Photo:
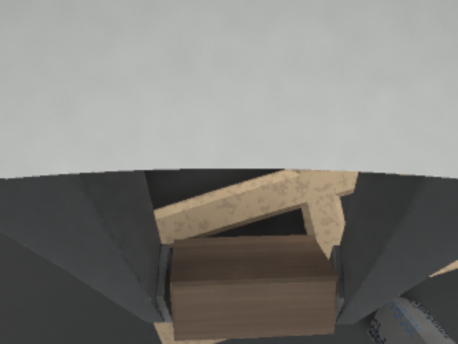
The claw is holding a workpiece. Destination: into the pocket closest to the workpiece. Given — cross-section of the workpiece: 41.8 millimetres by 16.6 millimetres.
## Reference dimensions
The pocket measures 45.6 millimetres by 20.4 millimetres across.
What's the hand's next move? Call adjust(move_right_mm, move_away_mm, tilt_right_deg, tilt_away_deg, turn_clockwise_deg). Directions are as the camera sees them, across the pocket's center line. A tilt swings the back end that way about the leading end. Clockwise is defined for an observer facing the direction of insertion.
adjust(-1.1, 0.3, 1, 0, -16)
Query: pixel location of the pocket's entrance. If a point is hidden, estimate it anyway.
(240, 260)
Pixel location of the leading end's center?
(243, 261)
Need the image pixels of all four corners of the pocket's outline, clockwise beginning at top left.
(159, 253), (302, 209), (316, 267), (181, 309)
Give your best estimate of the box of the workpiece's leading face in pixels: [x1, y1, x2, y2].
[177, 236, 308, 285]
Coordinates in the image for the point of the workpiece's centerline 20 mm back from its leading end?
(250, 288)
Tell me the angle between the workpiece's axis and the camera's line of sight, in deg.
23
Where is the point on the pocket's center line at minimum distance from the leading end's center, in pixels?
(240, 262)
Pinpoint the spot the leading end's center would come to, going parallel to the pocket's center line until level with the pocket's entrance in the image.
(243, 258)
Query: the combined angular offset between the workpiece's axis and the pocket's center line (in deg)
1
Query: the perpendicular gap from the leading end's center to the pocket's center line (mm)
1.1
